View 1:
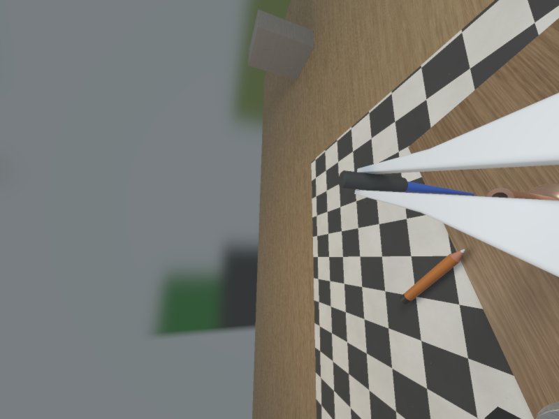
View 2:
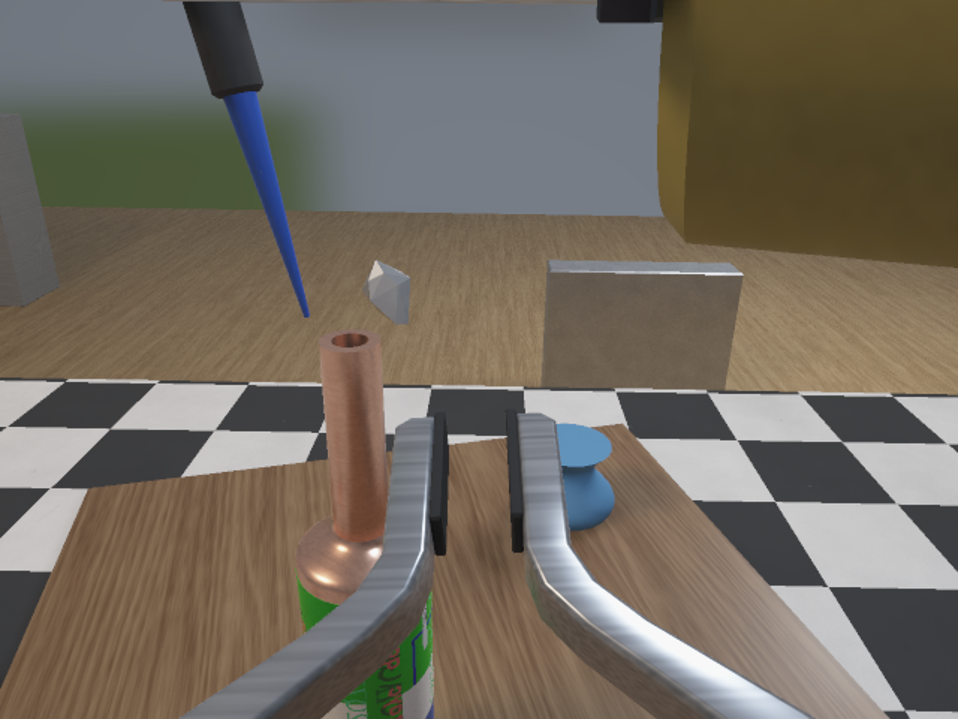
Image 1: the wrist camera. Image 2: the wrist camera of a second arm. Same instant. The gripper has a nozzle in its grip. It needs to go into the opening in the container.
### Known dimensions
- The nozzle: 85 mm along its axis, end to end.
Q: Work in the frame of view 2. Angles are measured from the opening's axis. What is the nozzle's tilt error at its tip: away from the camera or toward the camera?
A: The tip is off by 7° toward the camera.
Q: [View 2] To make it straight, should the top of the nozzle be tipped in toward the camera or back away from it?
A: It should be tipped 7 degrees in toward the camera.
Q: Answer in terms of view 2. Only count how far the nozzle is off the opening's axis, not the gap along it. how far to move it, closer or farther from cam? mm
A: closer, 7.5 mm
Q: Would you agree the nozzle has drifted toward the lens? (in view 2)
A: No
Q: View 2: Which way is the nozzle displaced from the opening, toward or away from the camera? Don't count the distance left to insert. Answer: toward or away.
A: away
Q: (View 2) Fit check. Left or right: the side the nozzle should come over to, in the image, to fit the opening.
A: Right
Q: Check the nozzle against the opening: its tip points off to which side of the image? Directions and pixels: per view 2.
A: Right
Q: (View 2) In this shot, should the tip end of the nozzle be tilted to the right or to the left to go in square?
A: It should be tilted to the left.
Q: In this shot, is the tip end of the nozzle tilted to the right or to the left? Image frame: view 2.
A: It's tilted to the right.
